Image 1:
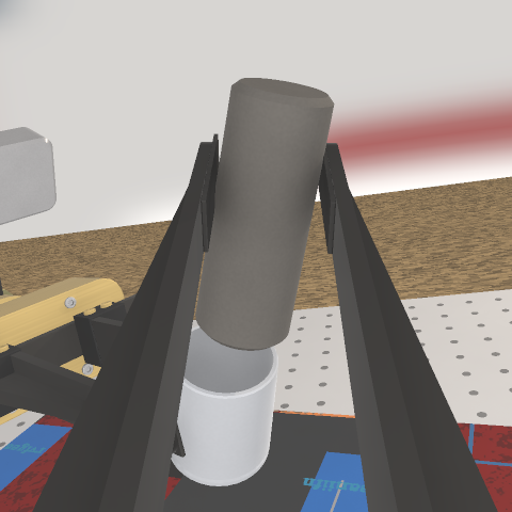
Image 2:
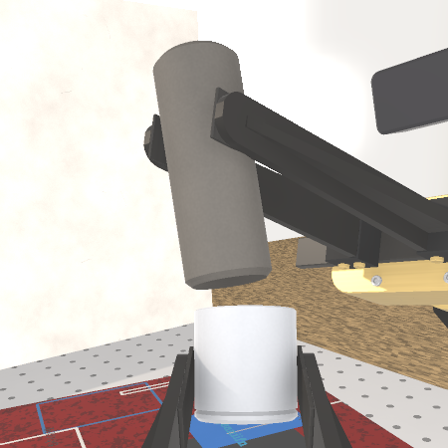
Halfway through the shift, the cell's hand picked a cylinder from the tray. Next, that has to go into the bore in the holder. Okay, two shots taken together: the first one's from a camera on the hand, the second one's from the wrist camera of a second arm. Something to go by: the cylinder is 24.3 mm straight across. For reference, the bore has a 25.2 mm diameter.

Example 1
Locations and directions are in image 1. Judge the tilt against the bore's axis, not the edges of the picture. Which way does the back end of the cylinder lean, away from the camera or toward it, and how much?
Away from the camera, 7 degrees.
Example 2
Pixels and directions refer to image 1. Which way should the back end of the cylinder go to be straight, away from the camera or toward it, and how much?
Toward the camera, 7 degrees.
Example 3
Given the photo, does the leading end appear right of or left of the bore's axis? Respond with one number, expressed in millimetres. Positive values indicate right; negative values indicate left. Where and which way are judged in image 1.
3.8
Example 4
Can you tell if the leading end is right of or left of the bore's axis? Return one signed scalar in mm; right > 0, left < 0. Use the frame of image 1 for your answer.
3.8
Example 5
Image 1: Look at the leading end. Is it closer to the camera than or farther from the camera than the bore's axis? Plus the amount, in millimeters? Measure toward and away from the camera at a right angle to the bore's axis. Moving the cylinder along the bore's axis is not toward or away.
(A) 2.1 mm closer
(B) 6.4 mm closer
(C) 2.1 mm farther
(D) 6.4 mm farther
C
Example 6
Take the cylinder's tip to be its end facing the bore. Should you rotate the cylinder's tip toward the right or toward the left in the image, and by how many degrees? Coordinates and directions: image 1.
Toward the right, 5°
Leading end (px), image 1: [241, 325]
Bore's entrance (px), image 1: [224, 355]
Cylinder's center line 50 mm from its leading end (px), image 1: [274, 139]
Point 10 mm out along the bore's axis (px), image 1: [226, 323]
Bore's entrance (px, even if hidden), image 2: [245, 310]
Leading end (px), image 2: [229, 282]
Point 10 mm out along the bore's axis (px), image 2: [244, 274]
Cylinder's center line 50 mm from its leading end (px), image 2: [202, 105]
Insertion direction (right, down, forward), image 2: [0.01, 1.00, -0.05]
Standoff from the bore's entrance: 7.9 mm
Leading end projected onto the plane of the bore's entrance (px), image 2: [229, 311]
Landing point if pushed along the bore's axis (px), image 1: [239, 350]
